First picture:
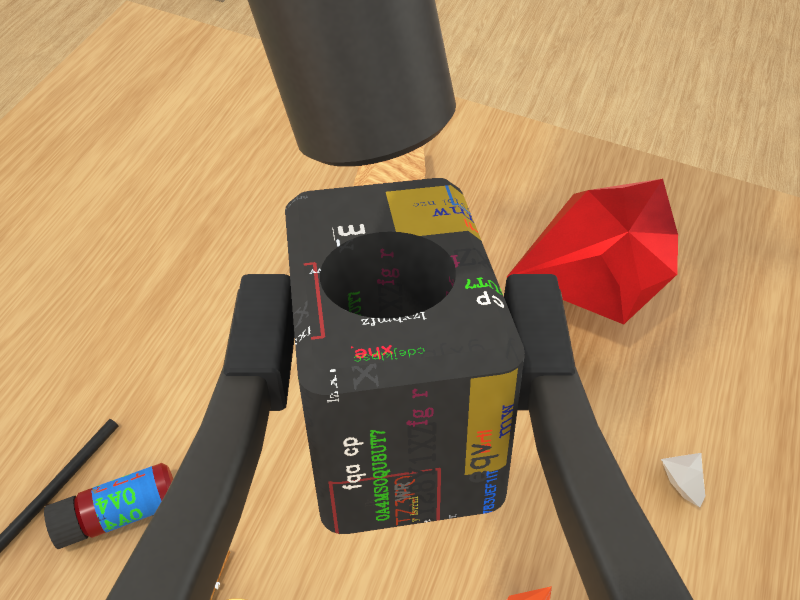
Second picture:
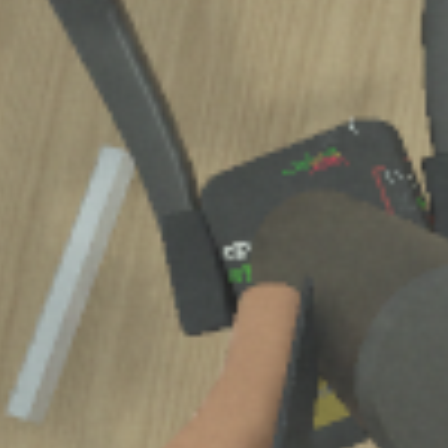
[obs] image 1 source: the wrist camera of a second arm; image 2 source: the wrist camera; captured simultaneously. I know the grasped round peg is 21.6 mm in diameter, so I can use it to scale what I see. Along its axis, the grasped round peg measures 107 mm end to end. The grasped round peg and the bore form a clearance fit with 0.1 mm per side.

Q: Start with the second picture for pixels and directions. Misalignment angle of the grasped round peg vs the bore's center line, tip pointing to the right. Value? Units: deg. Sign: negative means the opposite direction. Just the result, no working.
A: -13
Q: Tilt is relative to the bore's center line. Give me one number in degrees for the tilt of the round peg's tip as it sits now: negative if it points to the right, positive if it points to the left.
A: +13°
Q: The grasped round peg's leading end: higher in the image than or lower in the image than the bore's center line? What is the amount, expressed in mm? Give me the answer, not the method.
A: 3.3 mm higher
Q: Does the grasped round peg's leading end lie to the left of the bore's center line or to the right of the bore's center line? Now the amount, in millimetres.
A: 0.3 mm left
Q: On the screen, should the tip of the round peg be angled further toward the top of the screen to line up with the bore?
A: No
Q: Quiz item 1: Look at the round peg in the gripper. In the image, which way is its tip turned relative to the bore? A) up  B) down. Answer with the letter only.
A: A
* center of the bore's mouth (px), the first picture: (387, 272)
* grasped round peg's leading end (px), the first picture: (378, 131)
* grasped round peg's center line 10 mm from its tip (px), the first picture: (358, 59)
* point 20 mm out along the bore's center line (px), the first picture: (383, 164)
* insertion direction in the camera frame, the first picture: [0.02, 0.75, 0.66]
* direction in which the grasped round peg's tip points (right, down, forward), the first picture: [0.23, 0.78, 0.58]
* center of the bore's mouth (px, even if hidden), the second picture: (338, 269)
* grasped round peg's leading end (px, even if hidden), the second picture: (321, 261)
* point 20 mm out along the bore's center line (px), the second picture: (327, 279)
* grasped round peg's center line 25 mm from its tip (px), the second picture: (345, 280)
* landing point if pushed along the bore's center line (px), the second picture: (337, 249)
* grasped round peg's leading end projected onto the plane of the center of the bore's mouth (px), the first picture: (384, 285)
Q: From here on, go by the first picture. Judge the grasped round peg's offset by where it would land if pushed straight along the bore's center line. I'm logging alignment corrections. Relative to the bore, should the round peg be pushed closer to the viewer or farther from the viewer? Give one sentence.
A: It should be pushed farther from the viewer.
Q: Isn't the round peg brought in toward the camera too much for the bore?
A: Yes
